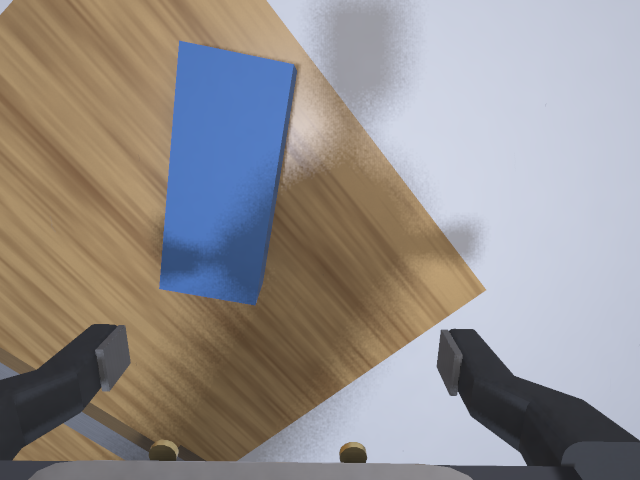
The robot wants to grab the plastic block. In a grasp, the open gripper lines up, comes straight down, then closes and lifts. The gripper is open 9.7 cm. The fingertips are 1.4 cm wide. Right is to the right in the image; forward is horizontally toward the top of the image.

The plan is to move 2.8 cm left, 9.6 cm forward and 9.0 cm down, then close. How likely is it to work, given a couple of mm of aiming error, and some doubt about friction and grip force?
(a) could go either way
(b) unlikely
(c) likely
a

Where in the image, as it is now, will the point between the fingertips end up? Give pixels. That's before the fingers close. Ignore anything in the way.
(233, 52)

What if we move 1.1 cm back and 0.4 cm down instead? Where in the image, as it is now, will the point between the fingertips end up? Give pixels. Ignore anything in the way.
(285, 368)

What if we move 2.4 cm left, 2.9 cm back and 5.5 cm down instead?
(243, 336)

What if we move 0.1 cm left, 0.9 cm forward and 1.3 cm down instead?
(282, 301)

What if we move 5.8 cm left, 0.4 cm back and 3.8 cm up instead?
(15, 452)
